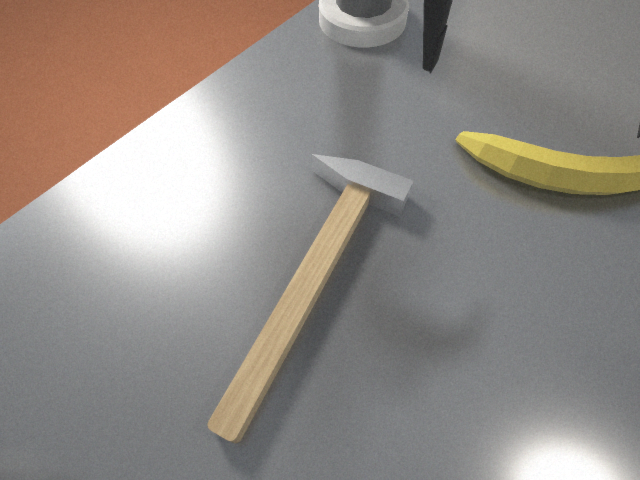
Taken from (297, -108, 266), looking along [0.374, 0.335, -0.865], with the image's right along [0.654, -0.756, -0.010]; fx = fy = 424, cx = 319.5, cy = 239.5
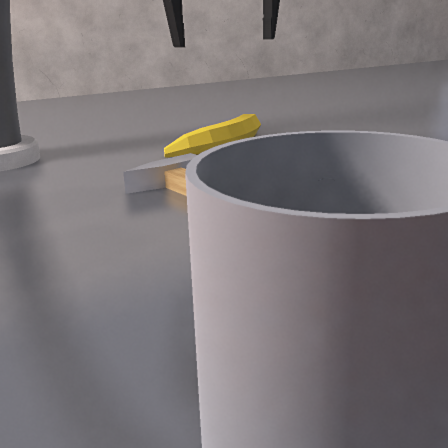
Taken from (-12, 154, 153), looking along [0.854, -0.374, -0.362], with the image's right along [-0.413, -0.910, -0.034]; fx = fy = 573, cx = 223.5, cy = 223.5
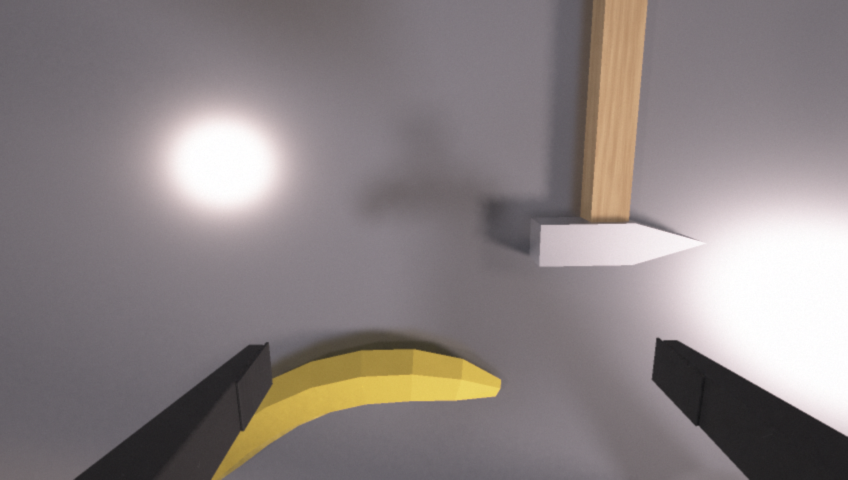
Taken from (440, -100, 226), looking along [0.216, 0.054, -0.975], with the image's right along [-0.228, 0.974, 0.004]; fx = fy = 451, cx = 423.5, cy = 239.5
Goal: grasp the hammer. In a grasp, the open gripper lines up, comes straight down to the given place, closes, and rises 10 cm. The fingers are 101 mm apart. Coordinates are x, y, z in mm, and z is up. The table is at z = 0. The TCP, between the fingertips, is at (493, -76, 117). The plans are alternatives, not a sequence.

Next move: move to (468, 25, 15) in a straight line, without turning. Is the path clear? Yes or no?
No

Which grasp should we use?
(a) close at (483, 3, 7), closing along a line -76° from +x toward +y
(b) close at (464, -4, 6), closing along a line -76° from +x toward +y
(b)

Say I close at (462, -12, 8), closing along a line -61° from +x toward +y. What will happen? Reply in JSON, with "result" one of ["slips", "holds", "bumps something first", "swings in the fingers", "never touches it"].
{"result": "holds"}
